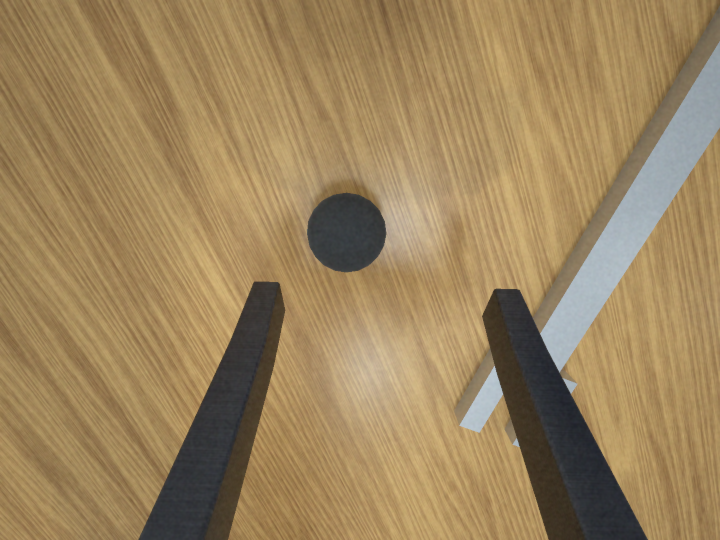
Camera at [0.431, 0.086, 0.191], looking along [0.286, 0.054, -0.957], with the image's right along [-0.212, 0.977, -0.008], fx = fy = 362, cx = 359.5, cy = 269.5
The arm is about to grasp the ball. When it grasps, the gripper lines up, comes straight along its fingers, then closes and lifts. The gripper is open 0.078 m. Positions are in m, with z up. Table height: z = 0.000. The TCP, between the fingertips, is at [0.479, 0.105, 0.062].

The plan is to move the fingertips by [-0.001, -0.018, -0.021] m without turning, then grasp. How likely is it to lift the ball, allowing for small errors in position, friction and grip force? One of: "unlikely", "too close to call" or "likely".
unlikely

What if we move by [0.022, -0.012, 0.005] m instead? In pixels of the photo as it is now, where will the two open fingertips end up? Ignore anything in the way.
[240, 347] and [444, 353]

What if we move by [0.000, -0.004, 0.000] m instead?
[272, 295] and [477, 301]
